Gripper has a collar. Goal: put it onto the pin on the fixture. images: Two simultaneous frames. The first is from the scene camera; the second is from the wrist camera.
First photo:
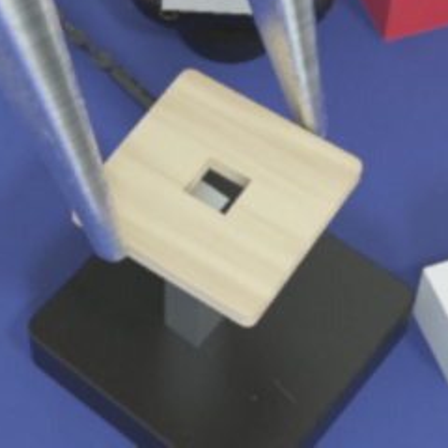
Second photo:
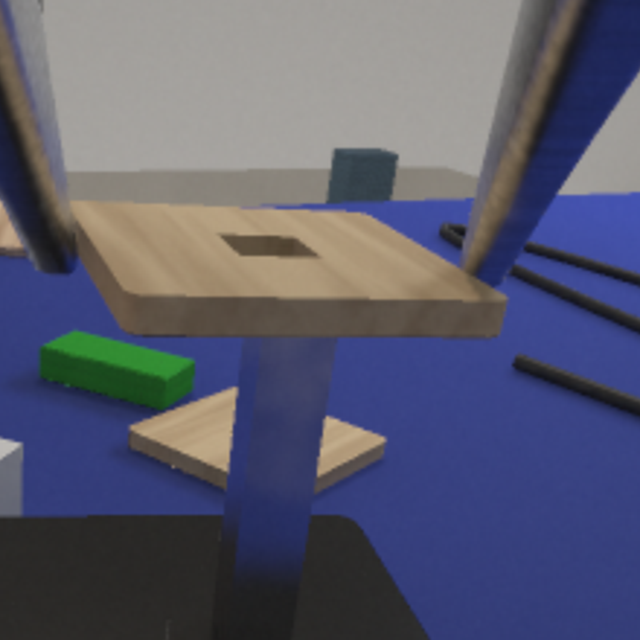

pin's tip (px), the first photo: (197, 202)
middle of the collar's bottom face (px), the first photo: (216, 197)
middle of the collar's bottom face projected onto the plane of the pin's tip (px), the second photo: (263, 283)
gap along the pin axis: 0.4 mm
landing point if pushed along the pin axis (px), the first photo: (216, 197)
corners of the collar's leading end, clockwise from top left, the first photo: (187, 78), (363, 174), (250, 331), (68, 219)
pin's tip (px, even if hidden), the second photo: (295, 290)
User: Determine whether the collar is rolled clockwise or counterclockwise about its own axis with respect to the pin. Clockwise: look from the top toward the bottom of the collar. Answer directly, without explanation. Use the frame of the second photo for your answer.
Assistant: counterclockwise
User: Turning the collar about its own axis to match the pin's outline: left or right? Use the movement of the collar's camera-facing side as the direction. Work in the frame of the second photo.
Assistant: left
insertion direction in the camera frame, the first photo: [0.05, 0.64, 0.77]
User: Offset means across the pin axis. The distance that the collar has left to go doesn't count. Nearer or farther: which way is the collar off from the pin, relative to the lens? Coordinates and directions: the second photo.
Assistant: Farther
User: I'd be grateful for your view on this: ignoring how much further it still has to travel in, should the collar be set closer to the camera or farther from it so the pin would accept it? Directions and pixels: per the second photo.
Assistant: closer
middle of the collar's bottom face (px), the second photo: (264, 281)
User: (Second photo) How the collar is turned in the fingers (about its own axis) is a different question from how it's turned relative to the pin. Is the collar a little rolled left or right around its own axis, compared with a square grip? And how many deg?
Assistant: 18 degrees right
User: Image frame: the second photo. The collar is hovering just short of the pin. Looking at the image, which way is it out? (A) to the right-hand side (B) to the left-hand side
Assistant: B
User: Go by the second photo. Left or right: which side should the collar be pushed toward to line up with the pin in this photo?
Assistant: right
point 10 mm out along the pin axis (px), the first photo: (197, 176)
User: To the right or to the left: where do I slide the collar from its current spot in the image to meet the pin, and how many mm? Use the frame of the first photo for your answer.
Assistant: To the left, 4.1 mm
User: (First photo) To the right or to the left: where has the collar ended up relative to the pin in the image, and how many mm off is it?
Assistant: To the right, 4.1 mm
